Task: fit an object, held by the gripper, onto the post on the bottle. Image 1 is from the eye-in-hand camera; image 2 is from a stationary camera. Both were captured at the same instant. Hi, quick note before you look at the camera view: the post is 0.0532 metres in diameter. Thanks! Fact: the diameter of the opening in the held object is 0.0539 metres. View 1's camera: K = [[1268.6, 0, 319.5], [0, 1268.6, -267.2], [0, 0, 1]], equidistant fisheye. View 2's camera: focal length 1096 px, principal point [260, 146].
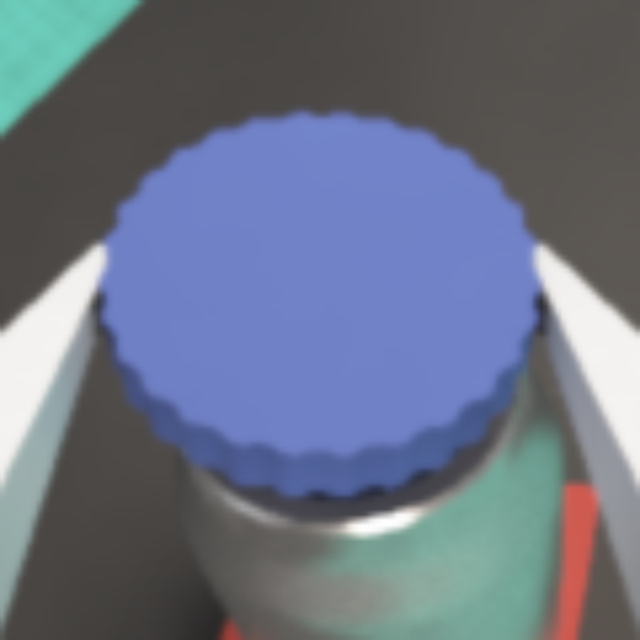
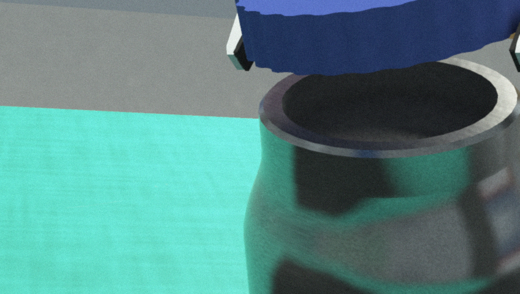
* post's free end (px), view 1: [345, 374]
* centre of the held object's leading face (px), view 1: [320, 313]
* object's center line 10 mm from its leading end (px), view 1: [320, 271]
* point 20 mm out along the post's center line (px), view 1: [327, 297]
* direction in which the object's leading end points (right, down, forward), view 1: [0.00, 0.88, 0.47]
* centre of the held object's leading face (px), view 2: [392, 25]
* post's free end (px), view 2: [388, 96]
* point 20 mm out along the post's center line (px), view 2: [385, 2]
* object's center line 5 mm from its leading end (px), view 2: [388, 0]
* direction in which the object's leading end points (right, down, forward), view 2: [0.19, 0.92, 0.34]
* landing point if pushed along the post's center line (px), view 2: [394, 98]
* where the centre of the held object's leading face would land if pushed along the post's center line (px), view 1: [334, 372]

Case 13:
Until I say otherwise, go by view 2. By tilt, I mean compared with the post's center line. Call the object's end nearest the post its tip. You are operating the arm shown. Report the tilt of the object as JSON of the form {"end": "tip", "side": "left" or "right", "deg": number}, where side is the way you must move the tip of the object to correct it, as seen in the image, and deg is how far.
{"end": "tip", "side": "left", "deg": 7.0}

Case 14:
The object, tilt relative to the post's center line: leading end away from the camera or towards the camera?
towards

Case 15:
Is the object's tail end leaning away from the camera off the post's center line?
yes

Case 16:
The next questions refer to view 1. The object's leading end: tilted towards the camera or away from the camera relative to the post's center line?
away

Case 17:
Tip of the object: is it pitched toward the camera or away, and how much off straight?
Away, 1.7°
